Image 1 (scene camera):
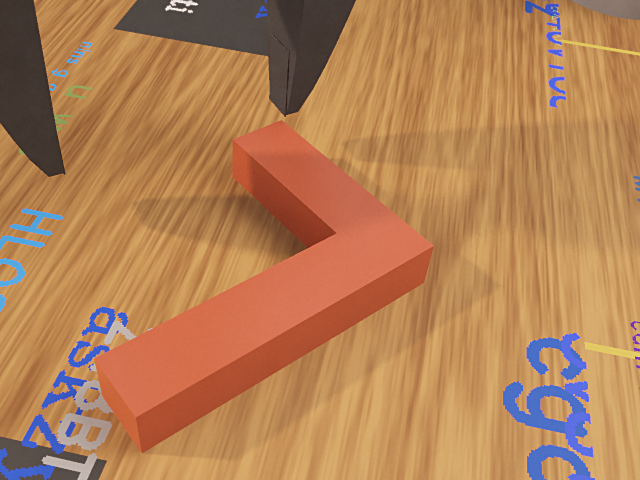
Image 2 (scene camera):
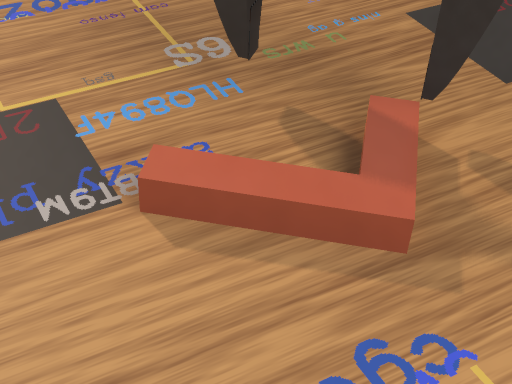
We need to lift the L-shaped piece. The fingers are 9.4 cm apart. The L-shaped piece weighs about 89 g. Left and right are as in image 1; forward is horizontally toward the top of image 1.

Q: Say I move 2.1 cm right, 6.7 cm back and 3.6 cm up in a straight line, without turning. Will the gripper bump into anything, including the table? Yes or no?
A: No
